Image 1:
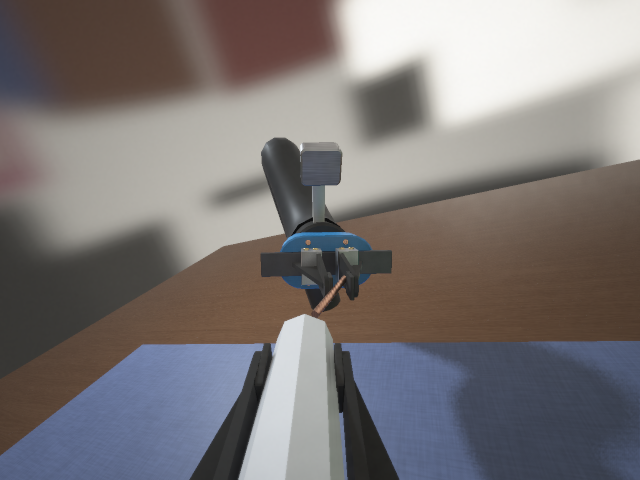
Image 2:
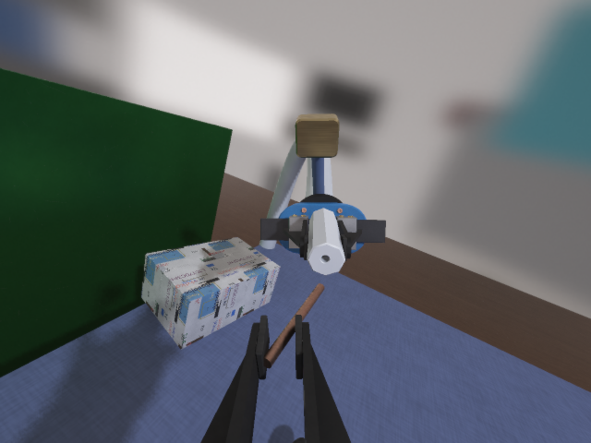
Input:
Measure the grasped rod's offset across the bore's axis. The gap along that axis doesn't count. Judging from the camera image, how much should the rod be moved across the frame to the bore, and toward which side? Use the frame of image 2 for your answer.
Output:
3 mm toward the right
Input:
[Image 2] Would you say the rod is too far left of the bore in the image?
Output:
Yes
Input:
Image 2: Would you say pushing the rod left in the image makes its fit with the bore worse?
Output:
Yes
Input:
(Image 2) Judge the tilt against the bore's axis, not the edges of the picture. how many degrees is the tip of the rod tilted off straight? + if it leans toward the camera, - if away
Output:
-5°
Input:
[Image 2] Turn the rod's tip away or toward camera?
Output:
toward
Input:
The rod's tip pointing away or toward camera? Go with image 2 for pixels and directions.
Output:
away
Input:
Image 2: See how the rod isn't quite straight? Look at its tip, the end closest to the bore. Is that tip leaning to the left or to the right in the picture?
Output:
Right
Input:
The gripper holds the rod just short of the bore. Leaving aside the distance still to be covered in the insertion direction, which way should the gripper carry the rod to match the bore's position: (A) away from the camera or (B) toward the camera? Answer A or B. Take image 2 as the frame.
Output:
B
